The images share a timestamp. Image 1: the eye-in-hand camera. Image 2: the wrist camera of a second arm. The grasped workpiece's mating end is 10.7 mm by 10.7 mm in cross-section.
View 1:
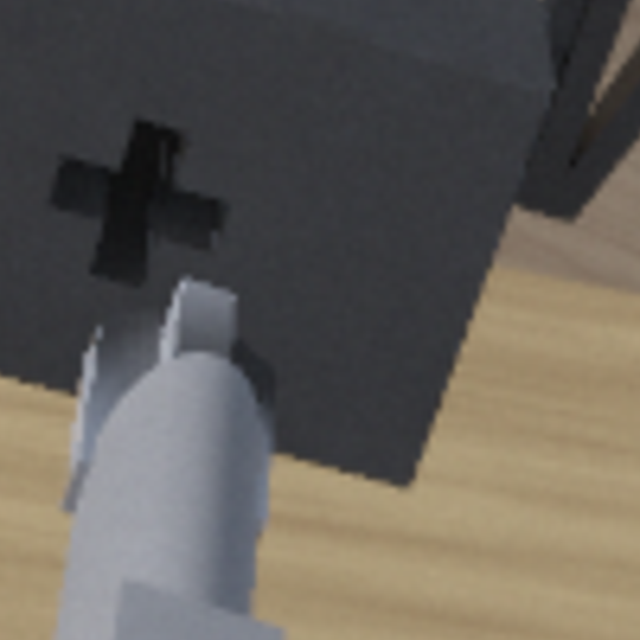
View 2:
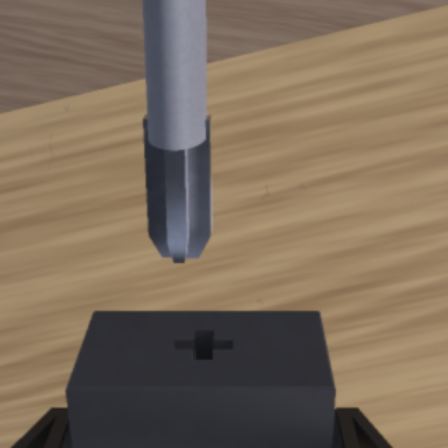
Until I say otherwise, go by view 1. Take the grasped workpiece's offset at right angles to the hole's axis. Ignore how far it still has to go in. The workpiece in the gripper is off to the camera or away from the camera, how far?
Away from the camera, 1 mm.
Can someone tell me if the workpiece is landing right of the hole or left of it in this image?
It's landing right of it.
